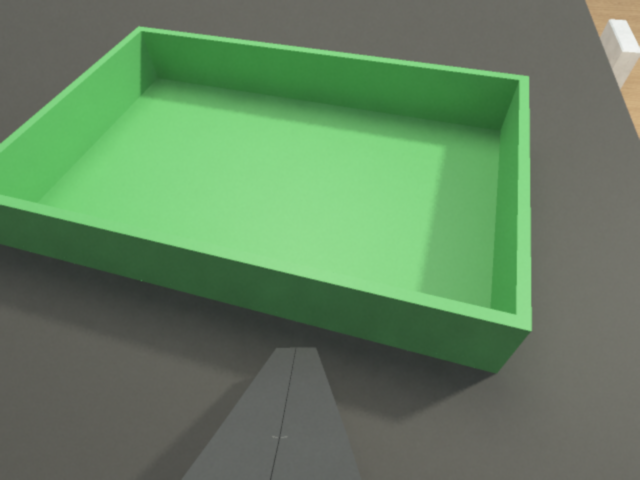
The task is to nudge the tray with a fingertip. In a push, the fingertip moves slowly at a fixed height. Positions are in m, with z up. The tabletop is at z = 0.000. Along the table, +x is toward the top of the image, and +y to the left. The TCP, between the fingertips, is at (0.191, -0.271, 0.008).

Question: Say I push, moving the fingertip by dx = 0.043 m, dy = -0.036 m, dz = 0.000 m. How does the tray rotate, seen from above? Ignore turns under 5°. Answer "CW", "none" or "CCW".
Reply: CCW

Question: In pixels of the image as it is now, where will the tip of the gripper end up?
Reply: (394, 251)

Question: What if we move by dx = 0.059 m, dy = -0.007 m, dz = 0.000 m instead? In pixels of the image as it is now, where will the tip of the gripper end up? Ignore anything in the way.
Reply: (320, 221)

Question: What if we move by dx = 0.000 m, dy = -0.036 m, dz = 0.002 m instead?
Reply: (410, 358)
